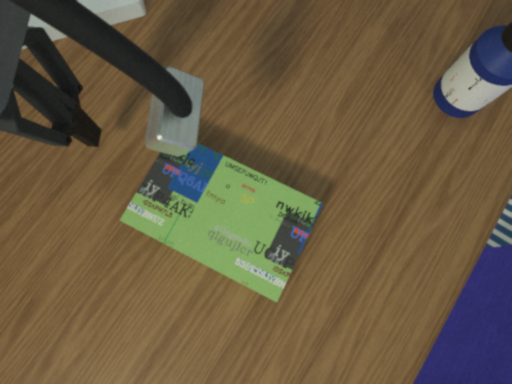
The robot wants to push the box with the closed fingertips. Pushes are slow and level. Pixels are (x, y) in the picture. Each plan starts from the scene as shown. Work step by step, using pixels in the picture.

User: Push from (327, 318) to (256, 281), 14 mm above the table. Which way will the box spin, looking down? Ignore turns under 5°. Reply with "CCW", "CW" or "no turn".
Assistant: Center of mass: (223, 214)
Looking along the push, its line passes 36 mm left of the center of mass.
Pushing on the left turns it clockwise.
Answer: CW

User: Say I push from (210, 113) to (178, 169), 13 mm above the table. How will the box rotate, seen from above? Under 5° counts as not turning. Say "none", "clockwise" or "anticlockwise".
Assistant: Center of mass: (223, 214)
Looking along the push, its line passes 53 mm right of the center of mass.
Pushing on the right turns it counterclockwise.
Answer: anticlockwise

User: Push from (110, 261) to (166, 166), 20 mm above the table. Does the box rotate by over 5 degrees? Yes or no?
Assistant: Center of mass: (223, 214)
Looking along the push, its line passes 61 mm left of the center of mass.
Pushing on the left turns it clockwise.
Answer: Yes

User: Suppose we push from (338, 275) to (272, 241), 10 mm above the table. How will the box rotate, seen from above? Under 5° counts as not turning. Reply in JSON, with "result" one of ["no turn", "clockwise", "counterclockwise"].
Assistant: Center of mass: (223, 214)
The line of the push goes through the center of mass.
That leaves almost no lever to turn it.
Answer: {"result": "no turn"}

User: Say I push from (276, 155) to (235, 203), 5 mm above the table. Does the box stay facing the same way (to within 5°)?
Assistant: Center of mass: (223, 214)
The line of the push goes through the center of mass.
That leaves almost no lever to turn it.
Answer: Yes

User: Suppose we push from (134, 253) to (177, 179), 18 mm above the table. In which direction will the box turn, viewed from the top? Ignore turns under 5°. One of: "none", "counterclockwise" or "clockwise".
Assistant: Center of mass: (223, 214)
Looking along the push, its line passes 48 mm left of the center of mass.
Pushing on the left turns it clockwise.
Answer: clockwise
